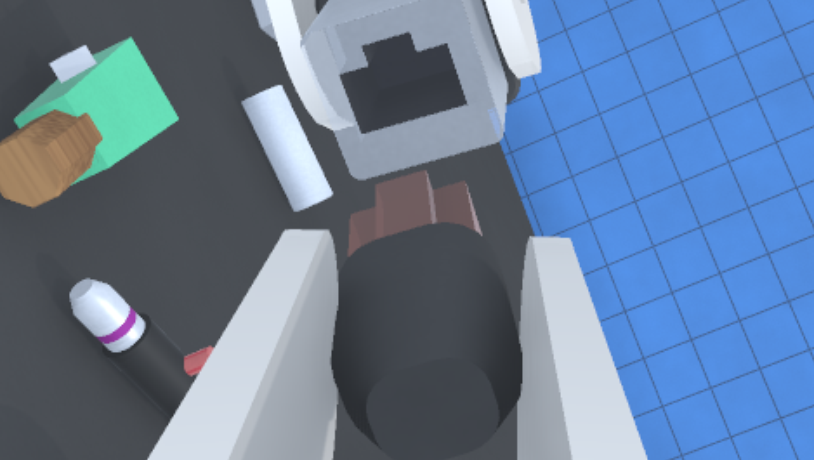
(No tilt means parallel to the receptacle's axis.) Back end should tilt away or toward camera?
away
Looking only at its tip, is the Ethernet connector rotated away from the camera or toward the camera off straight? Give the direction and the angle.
Away from the camera, 4°
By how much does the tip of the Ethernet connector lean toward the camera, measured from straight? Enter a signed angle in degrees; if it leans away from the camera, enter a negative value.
-4°
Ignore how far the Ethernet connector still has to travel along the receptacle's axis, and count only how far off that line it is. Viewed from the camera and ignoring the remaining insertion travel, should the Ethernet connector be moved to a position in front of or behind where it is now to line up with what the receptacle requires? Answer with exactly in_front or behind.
in_front
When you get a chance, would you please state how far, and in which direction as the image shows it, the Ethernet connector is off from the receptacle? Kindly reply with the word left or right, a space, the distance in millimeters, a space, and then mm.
right 5.1 mm
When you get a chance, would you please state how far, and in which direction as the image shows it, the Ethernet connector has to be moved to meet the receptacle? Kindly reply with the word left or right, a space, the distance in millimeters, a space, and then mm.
left 5.1 mm
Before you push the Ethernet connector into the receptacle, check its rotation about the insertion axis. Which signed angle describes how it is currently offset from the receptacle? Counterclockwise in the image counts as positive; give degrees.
-2°
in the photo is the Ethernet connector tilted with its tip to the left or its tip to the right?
left
